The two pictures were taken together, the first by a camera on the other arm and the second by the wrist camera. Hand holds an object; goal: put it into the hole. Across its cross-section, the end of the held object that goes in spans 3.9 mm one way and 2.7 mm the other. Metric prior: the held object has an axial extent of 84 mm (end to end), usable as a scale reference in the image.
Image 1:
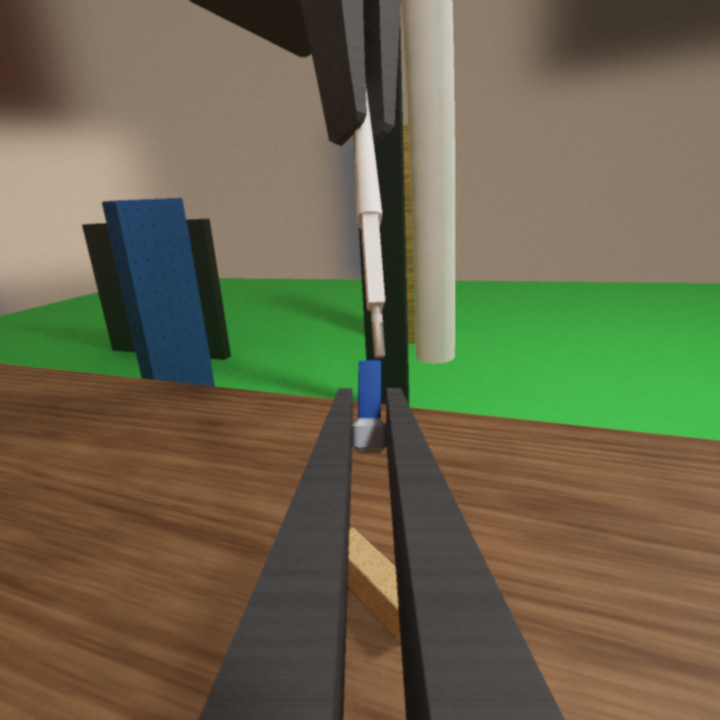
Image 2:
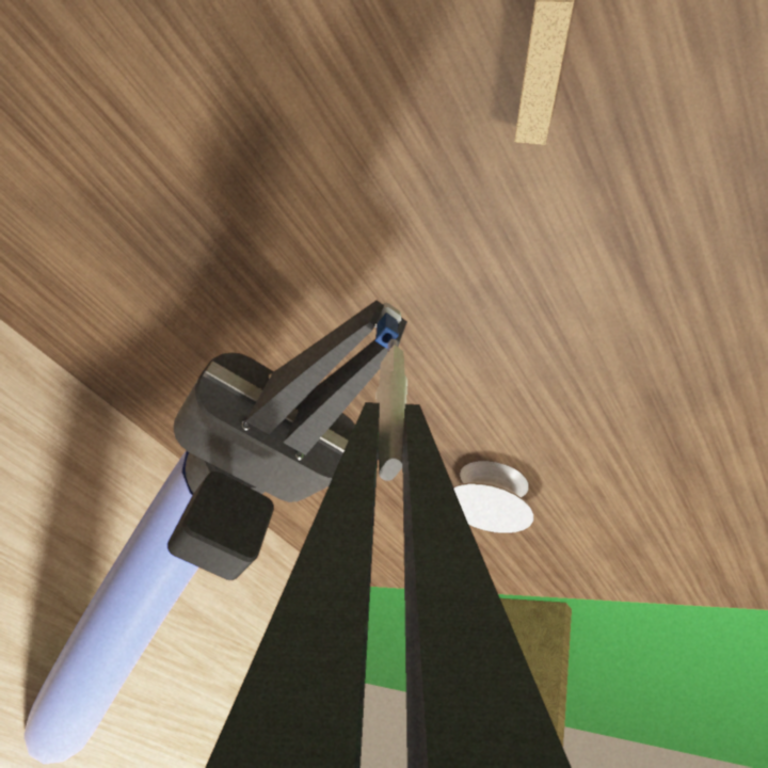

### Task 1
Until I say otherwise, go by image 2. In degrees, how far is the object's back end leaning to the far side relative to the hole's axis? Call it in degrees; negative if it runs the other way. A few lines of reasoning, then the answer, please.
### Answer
Tip at [392, 343]
50 mm back along its center line: [391, 402]
If it were straight, that would be at [393, 417]
The difference has a component of 14.4 px to the near side
At about 2.95 px/mm, that's 14.4 / 2.95 = 4.9 mm
Its back end leans asin(4.9 / 50) = 6° that way, so its tip points to the far side
So: -6

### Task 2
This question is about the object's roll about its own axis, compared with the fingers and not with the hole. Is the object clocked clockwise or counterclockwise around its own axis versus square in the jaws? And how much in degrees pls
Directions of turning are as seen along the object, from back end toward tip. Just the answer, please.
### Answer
clockwise, 32°

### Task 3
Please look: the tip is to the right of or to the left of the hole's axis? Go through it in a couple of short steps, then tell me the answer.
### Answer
Tip at [392, 343], hole at [386, 337]
Gap along the axis ≈ 1.3 mm
Pushed straight in, it lands at [392, 342]
Its miss has a component of 5.5 px right
Scale that way ≈ 2.64 px/mm
Offset = 5.5 / 2.64 = 2.1 mm
So: right

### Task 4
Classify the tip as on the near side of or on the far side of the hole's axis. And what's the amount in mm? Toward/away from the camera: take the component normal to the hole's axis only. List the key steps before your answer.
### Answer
Image 2: tip at [392, 343], hole at [386, 337]
Image 1: tip at [379, 356], hole at [369, 361]
Let g be the gap along the axis, d the offset away from image 2's camera, and s the offset to the right in image 2
s ≈ 2.1 mm
In image 2 it looks 2.2 mm out along the axis: 0.41 g + 0.91 d - 0.01 s = 2.2
In image 1 it looks 1.3 mm out along the axis: 1.0 g + 0.07 d - 0.06 s = 1.3
Solving: g = 1.3 mm, d = 1.9 mm
So: far side, 1.9 mm

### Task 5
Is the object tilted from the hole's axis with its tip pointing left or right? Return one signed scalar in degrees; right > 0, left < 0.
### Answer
1
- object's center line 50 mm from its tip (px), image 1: [366, 186]
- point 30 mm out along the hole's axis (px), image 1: [369, 253]
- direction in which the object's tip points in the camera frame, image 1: [0.07, 0.98, -0.18]
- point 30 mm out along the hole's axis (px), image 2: [386, 376]
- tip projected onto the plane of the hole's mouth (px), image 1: [379, 361]

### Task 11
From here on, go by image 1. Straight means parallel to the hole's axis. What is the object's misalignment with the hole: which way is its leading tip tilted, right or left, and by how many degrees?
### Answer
Right, 4 degrees

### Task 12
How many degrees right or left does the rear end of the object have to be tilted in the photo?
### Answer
4° right.

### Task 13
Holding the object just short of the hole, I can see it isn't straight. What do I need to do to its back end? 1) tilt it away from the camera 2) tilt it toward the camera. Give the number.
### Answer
2

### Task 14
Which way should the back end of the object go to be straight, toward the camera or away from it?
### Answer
Toward the camera, by 4°.
